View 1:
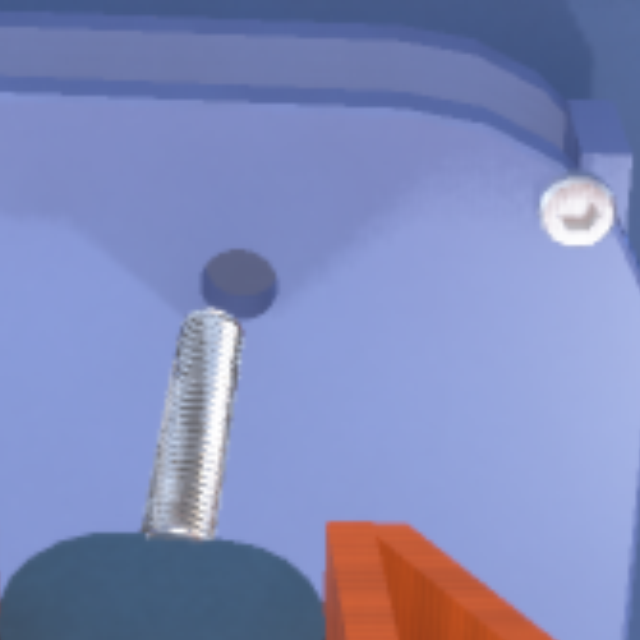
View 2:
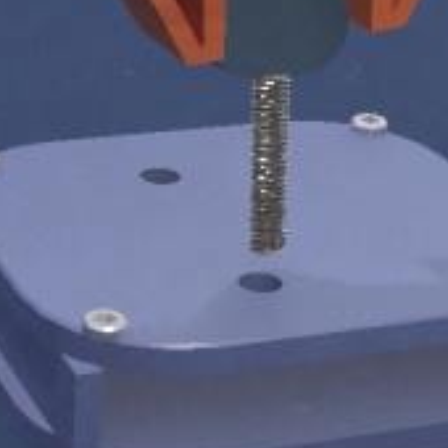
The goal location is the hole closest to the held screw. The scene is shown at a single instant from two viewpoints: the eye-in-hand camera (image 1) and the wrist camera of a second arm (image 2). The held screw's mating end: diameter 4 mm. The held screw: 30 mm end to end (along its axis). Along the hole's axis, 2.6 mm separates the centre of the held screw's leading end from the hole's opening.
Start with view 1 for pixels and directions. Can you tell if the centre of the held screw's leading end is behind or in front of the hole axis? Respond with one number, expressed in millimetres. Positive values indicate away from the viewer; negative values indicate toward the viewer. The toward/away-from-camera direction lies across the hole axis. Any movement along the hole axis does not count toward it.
2.2

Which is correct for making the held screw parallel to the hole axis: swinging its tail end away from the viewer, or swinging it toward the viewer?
Toward

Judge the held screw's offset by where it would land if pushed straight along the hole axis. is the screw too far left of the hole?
yes

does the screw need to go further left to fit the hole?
no
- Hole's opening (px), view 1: x=239, y=285
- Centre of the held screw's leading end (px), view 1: x=211, y=332
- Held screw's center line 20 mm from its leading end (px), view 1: x=171, y=572
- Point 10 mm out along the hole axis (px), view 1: x=227, y=360
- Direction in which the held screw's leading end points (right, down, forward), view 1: [0.13, -0.51, 0.85]
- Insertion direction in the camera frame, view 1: [0.10, -0.33, 0.94]
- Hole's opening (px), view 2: x=260, y=282
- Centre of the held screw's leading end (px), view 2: x=266, y=250
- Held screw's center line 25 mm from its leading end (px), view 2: x=273, y=12
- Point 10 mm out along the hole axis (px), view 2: x=268, y=195
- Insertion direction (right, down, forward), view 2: [-0.07, 0.88, 0.46]
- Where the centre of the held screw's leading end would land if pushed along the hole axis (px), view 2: x=264, y=272
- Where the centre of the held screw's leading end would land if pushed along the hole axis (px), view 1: x=215, y=313
